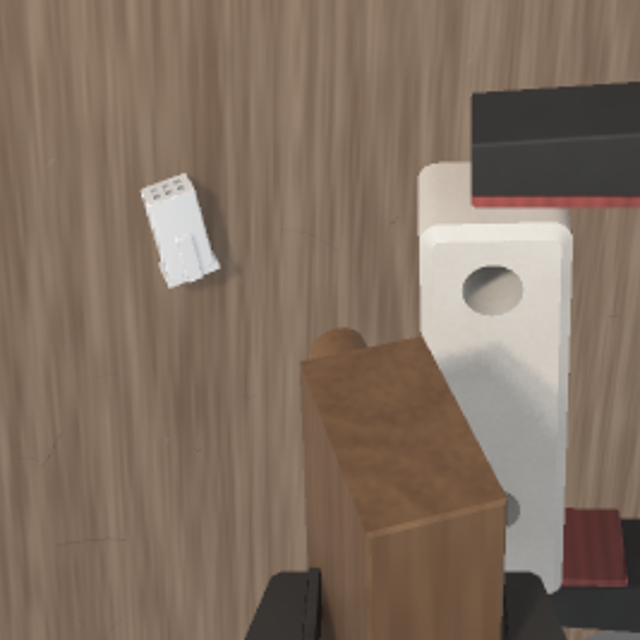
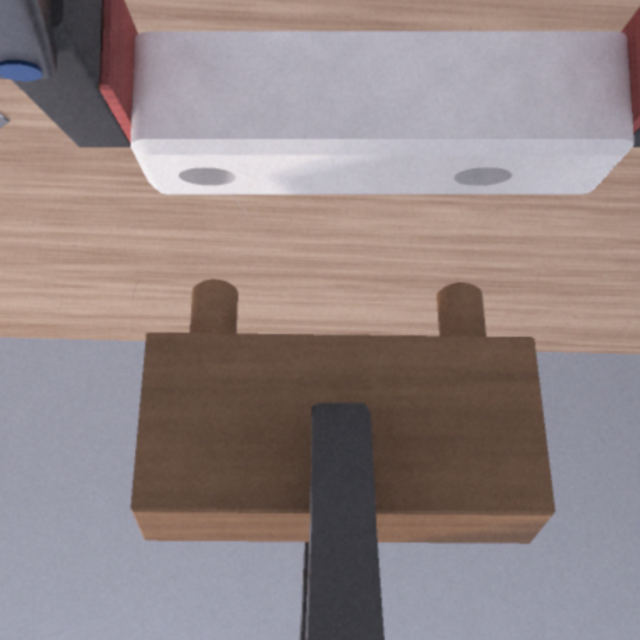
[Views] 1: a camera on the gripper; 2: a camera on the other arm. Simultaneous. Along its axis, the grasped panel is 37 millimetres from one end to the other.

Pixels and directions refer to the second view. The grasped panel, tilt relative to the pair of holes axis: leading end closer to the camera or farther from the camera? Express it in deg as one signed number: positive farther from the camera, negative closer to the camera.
+18
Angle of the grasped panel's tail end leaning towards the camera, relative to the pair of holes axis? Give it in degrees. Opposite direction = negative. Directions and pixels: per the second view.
+18
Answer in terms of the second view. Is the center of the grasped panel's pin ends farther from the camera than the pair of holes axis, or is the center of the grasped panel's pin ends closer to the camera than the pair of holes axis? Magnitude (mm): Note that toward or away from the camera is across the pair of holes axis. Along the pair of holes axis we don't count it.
19.6 mm farther
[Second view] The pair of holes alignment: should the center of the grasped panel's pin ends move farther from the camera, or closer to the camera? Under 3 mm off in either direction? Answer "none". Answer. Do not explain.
Closer
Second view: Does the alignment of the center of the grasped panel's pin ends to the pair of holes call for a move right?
Yes
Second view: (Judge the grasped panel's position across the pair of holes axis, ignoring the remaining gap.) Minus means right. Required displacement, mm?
-1.2 mm
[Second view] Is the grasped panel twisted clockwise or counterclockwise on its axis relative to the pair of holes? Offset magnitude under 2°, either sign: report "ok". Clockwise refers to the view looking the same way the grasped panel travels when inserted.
ok
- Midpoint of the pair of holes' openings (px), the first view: [492, 405]
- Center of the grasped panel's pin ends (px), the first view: [339, 469]
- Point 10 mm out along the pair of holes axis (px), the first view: [497, 461]
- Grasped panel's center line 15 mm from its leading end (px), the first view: [374, 559]
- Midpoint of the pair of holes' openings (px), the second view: [345, 176]
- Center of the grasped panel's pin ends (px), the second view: [337, 290]
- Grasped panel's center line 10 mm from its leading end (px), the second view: [338, 349]
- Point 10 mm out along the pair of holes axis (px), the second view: [345, 249]
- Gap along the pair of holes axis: 11.4 mm
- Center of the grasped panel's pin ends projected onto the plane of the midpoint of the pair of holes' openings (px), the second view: [337, 217]
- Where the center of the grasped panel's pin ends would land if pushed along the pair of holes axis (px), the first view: [343, 405]
